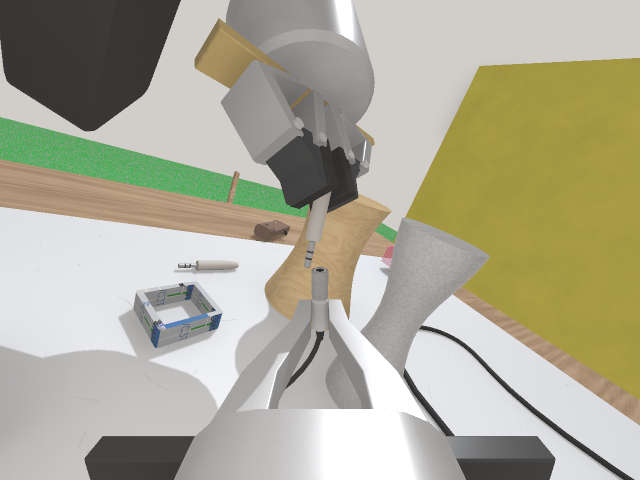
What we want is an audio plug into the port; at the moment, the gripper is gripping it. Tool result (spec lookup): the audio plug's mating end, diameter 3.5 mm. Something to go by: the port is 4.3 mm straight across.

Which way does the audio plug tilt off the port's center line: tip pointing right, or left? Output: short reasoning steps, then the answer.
Tip at [306, 267]
30 mm back along its center line: [319, 209]
If it were straight, that would be at [305, 209]
The difference has a component of 13.7 px right
At about 2.04 px/mm, that's 13.7 / 2.04 = 6.7 mm
Its rear end leans asin(6.7 / 30) = 13° that way, so its tip points left
So: Left
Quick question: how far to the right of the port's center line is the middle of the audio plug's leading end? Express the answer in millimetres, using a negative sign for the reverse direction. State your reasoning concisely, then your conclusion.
Tip at [306, 267], port at [319, 270]
Gap along the axis ≈ 0.5 mm
Pushed straight in, it lands at [306, 268]
Its miss has a component of 13.0 px left
Scale that way ≈ 1.97 px/mm
Offset = 13.0 / 1.97 = 6.6 mm
So: -6.6
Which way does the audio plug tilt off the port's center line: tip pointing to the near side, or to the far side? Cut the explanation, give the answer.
Near side
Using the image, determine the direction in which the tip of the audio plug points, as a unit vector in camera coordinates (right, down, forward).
[-0.22, 0.97, 0.06]
